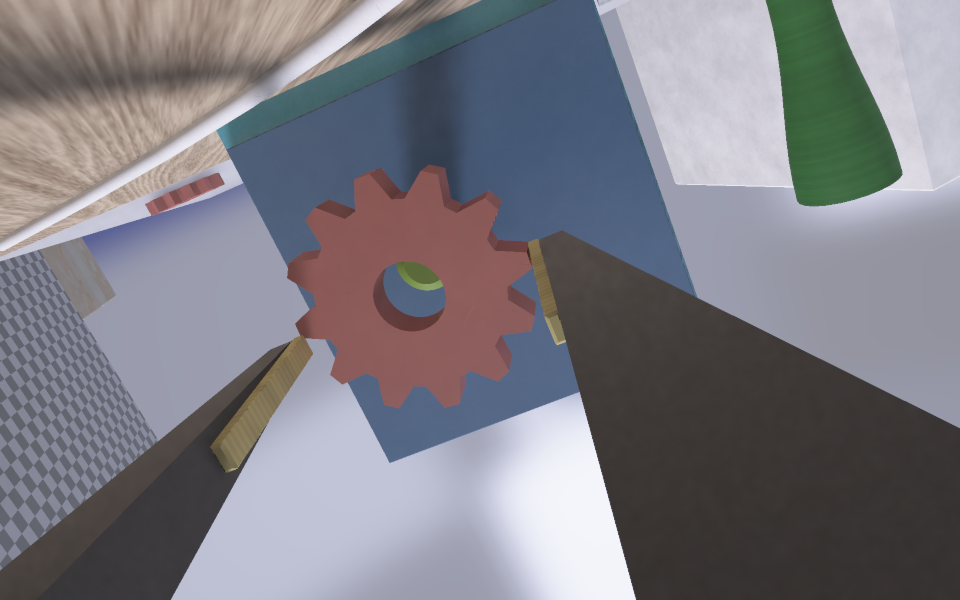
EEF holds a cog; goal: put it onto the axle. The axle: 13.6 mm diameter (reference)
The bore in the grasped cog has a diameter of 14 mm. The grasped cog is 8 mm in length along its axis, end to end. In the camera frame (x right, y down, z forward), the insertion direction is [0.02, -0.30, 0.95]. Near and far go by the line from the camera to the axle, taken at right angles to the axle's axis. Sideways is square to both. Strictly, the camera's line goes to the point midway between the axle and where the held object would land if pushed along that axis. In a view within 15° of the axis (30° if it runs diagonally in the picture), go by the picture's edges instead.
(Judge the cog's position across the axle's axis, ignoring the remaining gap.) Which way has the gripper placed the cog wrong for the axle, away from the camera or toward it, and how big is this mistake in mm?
Away from the camera, 1 mm.
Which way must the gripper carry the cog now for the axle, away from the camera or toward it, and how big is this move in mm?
Toward the camera, 1 mm.
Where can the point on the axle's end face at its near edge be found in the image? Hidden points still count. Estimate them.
(433, 243)
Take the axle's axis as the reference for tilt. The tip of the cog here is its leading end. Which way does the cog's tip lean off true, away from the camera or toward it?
Toward
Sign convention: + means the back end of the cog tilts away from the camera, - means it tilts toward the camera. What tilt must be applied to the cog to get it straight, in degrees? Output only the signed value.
-4
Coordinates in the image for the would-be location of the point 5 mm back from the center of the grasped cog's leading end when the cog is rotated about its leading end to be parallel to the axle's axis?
(415, 291)
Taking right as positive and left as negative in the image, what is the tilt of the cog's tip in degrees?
5°
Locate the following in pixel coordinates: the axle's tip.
(425, 263)
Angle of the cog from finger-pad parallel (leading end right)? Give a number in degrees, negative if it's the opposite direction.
+6
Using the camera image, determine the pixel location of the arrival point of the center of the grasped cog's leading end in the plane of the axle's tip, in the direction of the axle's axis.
(424, 267)
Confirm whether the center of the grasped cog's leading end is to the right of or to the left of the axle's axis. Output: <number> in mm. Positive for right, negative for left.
0
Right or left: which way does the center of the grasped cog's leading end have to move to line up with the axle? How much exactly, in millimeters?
0 mm
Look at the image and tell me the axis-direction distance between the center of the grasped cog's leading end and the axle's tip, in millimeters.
13
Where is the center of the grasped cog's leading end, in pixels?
(417, 284)
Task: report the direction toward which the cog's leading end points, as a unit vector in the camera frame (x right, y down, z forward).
[0.12, -0.32, 0.94]
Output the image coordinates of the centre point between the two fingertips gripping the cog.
(417, 299)
